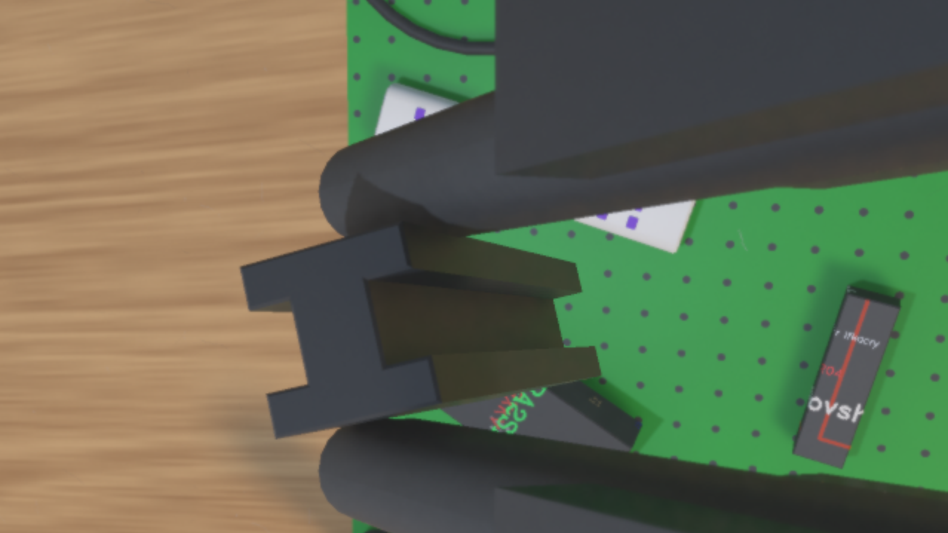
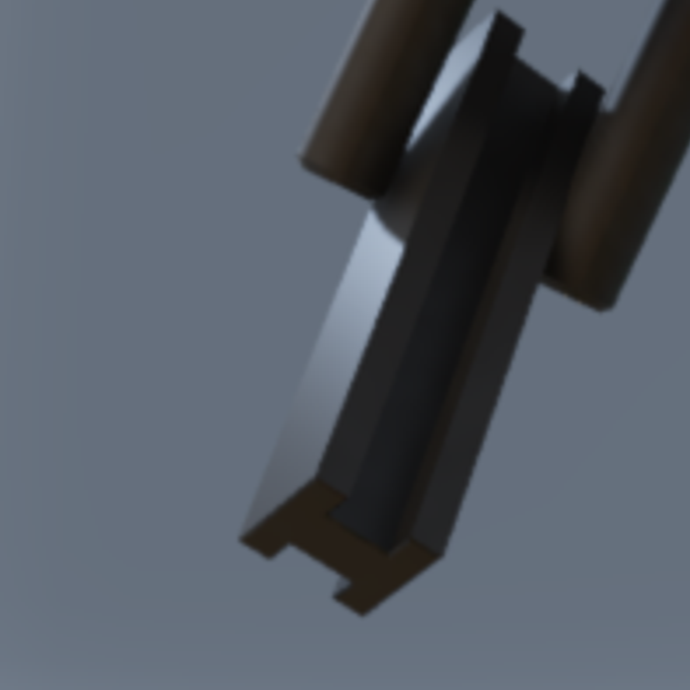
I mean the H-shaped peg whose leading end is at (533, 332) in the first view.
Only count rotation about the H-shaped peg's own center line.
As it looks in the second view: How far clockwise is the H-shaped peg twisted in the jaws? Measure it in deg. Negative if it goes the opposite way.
13
